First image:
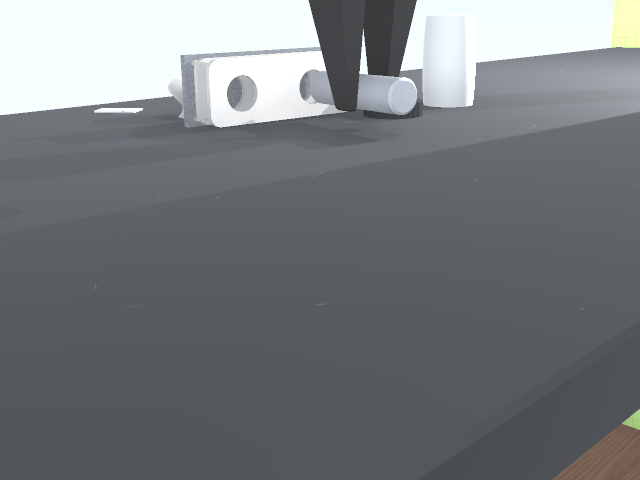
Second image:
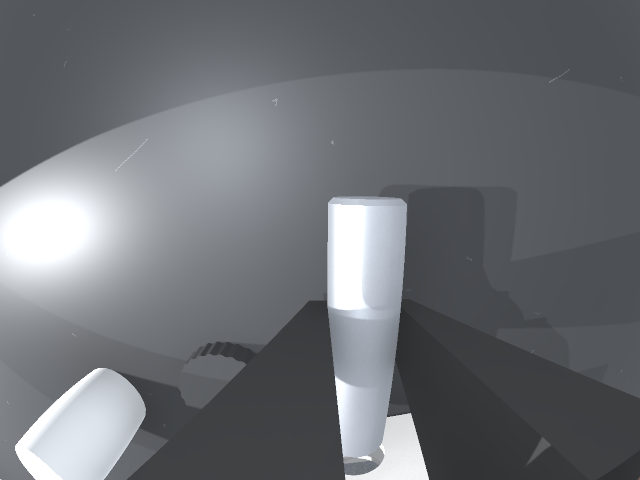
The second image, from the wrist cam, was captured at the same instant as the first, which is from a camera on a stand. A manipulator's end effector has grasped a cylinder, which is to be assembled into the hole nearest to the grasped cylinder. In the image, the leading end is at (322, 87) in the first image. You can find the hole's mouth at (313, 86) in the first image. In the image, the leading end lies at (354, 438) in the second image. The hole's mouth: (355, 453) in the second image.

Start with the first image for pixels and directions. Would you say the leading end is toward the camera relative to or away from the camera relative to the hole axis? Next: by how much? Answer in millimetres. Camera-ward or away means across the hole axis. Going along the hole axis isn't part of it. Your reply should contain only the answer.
0 mm
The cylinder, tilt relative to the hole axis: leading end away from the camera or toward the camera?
Away
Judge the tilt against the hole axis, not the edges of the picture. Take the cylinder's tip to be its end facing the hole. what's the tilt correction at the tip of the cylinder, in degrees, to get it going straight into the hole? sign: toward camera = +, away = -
+6°
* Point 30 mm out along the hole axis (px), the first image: (337, 89)
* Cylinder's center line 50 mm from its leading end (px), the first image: (359, 91)
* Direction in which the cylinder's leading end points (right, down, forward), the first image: [-0.54, -0.22, 0.82]
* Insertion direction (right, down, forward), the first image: [-0.62, -0.21, 0.75]
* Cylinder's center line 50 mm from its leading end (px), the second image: (361, 345)
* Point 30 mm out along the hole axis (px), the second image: (352, 408)
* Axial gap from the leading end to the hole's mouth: 12 mm
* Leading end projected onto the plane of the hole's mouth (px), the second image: (355, 454)
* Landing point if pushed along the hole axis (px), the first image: (313, 86)
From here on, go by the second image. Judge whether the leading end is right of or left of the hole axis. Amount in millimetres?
0 mm
